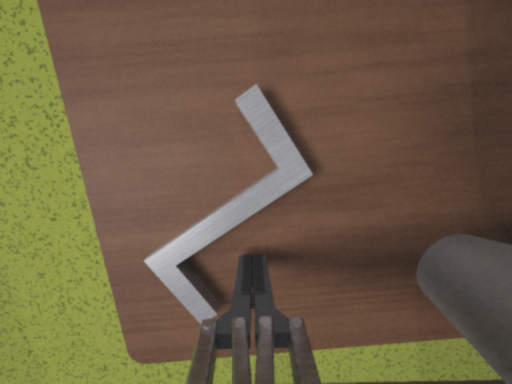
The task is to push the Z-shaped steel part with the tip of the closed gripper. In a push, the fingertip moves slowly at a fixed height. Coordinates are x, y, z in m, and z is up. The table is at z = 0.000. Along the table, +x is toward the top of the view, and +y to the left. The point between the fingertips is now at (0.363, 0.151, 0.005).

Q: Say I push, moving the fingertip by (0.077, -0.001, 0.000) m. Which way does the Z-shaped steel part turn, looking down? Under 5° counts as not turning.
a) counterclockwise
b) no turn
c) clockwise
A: a

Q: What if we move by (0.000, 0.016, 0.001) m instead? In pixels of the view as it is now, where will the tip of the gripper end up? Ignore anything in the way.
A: (230, 262)
